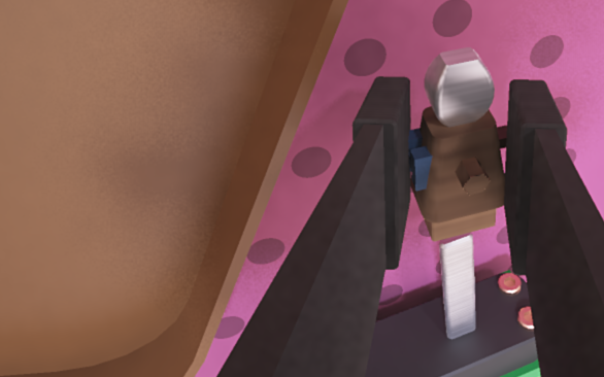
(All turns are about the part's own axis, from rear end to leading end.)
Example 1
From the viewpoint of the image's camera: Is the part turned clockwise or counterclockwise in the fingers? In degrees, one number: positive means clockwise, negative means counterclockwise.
-20
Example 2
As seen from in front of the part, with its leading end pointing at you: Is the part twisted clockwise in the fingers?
yes
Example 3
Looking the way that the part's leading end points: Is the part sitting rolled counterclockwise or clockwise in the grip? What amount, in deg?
counterclockwise, 20°
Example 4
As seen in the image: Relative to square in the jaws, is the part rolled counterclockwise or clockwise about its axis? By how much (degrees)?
counterclockwise, 20°
